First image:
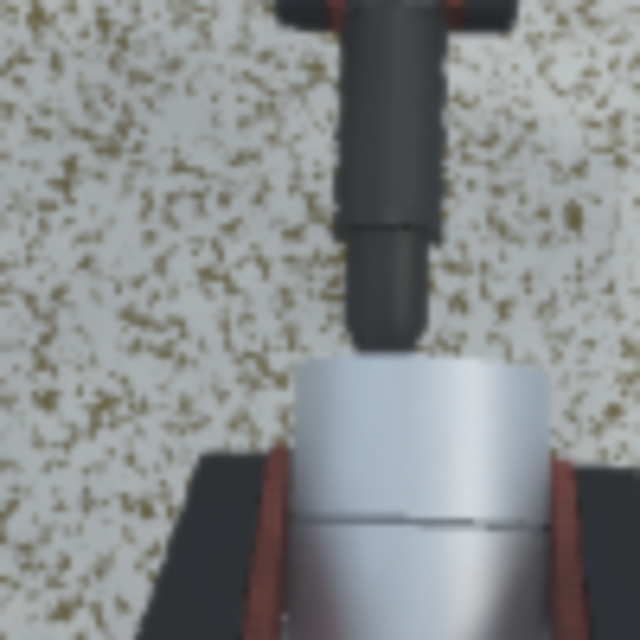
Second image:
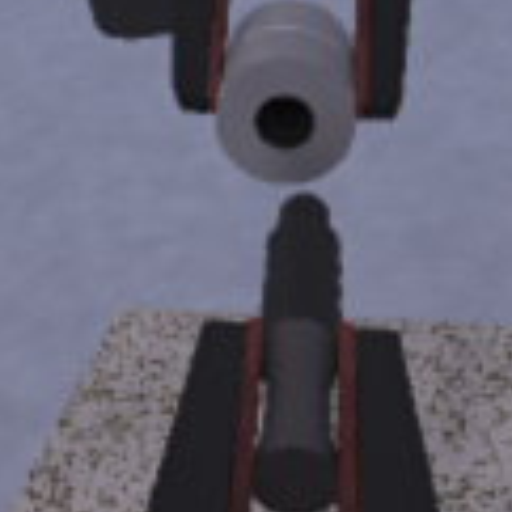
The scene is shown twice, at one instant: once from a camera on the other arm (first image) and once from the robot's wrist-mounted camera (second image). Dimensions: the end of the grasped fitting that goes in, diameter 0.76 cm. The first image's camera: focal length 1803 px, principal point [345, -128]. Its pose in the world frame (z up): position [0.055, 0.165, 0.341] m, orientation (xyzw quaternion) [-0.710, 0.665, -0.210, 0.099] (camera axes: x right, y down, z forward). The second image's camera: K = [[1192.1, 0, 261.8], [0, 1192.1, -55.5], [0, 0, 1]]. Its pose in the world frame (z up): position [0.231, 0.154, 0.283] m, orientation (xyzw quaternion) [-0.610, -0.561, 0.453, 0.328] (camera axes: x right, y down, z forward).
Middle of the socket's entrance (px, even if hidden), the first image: [421, 370]
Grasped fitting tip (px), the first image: [384, 356]
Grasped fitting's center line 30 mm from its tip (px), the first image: [394, 32]
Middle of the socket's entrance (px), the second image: [285, 122]
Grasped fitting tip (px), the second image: [305, 205]
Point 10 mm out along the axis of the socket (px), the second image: [282, 156]
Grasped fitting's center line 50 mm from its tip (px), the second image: [295, 470]
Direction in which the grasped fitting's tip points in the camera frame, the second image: [0.05, -0.37, 0.93]
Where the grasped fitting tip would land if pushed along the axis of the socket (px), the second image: [305, 197]
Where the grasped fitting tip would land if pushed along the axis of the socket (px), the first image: [383, 384]

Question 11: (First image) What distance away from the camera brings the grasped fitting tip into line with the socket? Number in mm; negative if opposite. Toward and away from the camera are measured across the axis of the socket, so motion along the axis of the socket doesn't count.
-12.1

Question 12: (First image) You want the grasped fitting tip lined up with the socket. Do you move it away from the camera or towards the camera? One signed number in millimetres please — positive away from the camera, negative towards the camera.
-12.1

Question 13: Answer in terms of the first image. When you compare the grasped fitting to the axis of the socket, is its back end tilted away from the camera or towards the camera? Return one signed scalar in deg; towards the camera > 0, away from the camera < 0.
-3

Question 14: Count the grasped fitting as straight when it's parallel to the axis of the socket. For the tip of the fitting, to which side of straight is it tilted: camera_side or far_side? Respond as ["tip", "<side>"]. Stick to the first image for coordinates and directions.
["tip", "camera_side"]

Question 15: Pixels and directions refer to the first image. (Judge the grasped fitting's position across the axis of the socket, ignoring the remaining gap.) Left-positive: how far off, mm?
3.2 mm

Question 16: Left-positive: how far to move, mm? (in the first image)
-3.2 mm

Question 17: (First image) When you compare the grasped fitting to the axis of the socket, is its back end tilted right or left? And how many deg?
0 degrees

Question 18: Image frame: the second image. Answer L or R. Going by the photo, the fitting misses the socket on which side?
R
